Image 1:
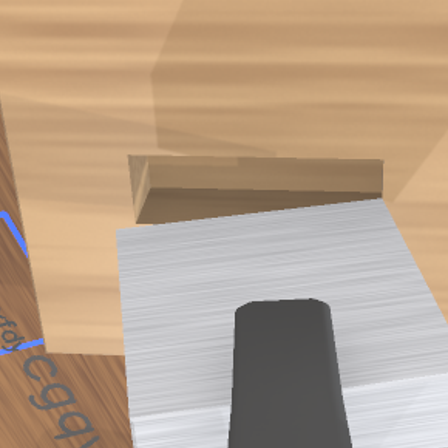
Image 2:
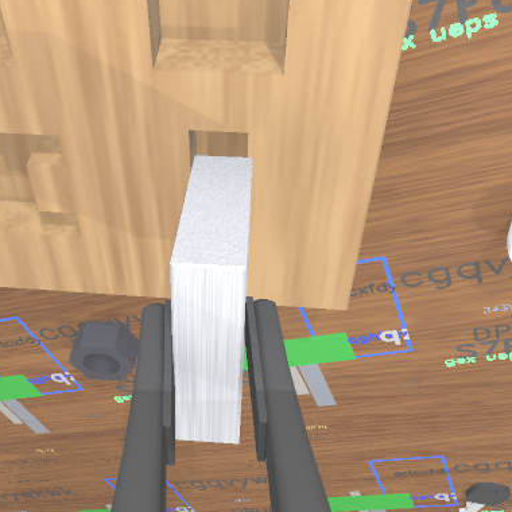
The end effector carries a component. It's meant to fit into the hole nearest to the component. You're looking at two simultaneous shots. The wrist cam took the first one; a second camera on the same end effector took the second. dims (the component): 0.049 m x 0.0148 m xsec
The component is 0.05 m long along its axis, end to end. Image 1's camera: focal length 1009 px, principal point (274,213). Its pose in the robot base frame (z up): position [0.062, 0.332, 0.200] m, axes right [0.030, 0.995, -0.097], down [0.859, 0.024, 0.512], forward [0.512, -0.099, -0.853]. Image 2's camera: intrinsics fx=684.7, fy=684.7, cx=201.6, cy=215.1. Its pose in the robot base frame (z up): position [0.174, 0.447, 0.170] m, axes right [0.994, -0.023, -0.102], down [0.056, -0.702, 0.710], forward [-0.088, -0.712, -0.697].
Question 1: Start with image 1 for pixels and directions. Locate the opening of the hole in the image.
(255,192)

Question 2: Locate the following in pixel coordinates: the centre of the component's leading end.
(252,246)

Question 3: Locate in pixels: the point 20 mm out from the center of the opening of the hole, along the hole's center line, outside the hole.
(243,247)

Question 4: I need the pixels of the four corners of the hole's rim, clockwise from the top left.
(127,154), (383,159), (381,230), (135,223)

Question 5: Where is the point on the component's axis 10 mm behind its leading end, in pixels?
(261,276)

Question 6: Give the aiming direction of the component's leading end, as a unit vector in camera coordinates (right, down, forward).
[-0.17, -0.51, 0.84]

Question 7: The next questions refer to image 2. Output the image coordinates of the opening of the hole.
(218,199)

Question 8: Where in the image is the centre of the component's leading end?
(222,236)

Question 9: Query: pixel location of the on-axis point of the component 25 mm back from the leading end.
(215,291)

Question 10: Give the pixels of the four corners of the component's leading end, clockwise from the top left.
(197,156), (250,158), (244,308), (197,305)

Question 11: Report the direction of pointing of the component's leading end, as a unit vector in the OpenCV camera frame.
[0.09, -0.50, 0.86]

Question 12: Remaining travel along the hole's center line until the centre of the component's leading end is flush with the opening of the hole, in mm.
16 mm

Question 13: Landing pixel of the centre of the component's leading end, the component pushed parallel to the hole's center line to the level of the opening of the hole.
(226,196)

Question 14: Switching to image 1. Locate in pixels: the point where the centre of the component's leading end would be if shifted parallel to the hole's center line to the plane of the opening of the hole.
(261,202)

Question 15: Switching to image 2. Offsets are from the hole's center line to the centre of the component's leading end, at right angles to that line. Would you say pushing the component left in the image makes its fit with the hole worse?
No

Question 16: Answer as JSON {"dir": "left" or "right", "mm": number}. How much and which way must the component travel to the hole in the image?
{"dir": "left", "mm": 2}

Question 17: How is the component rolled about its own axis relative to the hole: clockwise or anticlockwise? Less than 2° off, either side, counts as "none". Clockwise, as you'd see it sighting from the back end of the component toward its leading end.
none

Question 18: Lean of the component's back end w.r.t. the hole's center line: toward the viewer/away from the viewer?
Toward

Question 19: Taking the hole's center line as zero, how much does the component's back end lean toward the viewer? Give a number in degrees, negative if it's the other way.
15

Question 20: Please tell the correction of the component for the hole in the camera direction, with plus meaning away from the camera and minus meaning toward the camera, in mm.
+1 mm

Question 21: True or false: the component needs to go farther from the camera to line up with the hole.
True
